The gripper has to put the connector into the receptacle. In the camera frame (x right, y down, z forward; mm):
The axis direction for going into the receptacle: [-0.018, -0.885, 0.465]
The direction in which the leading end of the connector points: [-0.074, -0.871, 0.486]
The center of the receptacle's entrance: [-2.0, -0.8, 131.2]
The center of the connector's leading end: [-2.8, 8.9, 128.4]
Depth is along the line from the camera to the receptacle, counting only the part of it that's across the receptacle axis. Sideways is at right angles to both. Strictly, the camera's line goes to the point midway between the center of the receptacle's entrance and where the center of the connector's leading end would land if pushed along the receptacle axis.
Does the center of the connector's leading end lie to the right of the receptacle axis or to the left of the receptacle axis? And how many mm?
Left, 1 mm
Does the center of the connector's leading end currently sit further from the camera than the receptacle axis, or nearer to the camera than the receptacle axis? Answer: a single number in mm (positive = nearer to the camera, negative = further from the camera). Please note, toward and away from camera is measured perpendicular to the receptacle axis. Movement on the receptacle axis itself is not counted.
-2
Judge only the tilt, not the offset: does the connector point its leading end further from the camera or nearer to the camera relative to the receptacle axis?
Further
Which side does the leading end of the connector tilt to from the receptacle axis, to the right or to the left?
Left
